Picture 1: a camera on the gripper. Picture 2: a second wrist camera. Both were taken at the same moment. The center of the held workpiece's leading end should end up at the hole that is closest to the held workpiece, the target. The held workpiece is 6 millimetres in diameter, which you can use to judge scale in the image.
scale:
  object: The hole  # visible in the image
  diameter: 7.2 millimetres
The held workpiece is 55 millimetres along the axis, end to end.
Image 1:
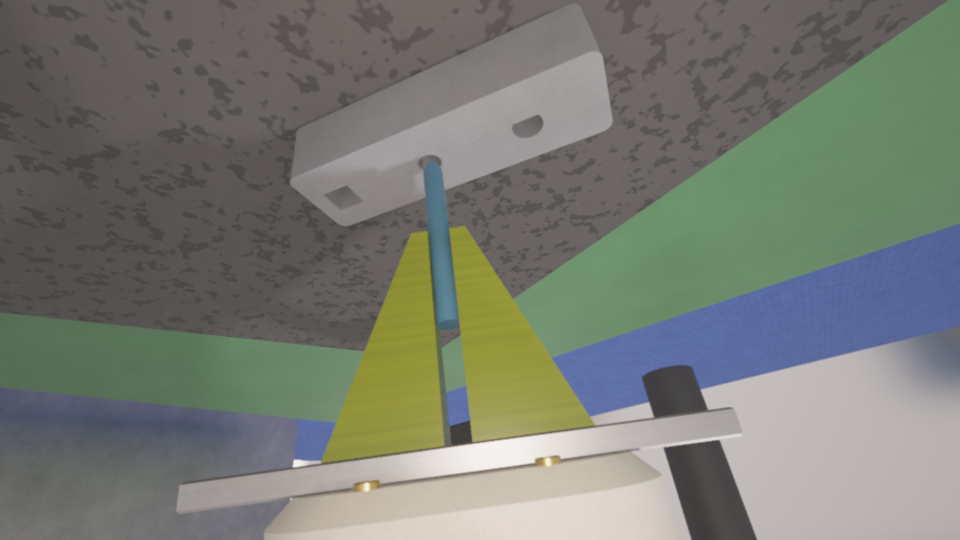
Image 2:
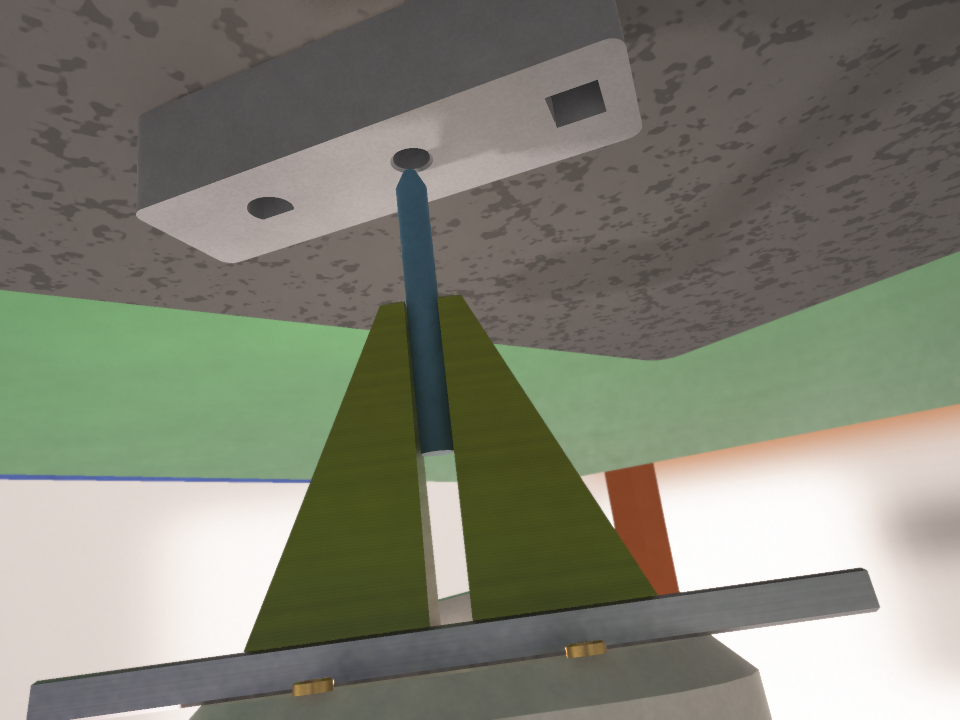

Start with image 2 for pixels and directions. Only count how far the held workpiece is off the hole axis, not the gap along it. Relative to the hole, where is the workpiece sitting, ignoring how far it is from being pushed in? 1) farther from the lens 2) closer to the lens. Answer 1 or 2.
1
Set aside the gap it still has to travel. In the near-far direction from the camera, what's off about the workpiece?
It's too far from the camera.
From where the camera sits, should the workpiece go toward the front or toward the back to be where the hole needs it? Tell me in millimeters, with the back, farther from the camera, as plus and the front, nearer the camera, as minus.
-2 mm
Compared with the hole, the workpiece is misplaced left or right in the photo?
Left
